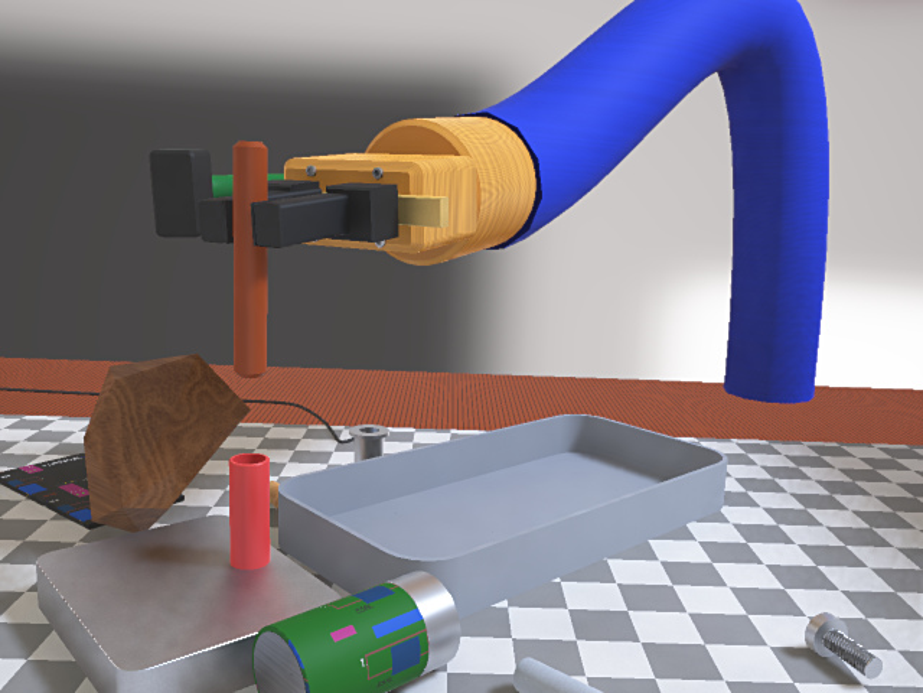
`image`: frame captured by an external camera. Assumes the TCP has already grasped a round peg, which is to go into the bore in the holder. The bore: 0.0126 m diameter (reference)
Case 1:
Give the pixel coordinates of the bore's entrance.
x=249, y=458

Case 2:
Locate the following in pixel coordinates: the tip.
x=250, y=375

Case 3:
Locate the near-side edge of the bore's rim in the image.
x=249, y=464

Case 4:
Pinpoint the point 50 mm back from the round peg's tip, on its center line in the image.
x=250, y=241

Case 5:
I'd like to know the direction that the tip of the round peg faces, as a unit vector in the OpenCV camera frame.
[-0.04, 0.98, 0.18]

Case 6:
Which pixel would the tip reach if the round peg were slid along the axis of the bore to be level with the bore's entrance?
x=251, y=460

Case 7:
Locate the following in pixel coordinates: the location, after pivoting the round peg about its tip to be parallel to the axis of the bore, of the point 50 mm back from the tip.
x=249, y=241

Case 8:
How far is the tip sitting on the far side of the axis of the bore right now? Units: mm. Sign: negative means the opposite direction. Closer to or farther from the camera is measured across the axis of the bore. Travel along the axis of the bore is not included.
-2

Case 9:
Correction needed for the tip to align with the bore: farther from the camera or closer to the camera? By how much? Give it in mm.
Farther, 2 mm

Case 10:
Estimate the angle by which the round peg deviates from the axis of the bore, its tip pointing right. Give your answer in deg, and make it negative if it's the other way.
0

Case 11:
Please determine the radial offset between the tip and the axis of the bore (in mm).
2 mm
